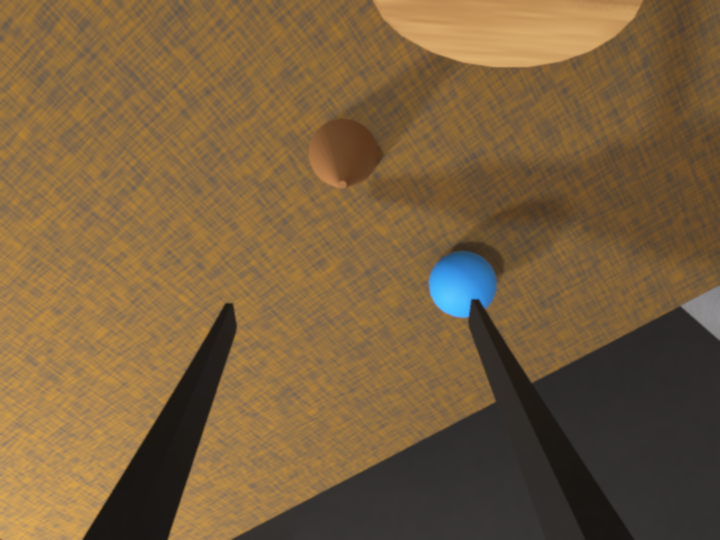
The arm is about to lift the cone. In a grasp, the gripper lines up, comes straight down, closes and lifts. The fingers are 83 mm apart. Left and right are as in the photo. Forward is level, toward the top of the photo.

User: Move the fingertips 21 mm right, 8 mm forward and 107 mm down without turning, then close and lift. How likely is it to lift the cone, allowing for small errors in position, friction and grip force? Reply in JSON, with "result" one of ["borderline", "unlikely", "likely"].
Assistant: {"result": "unlikely"}

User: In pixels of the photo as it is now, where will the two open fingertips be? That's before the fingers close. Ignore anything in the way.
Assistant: (313, 191) and (464, 189)
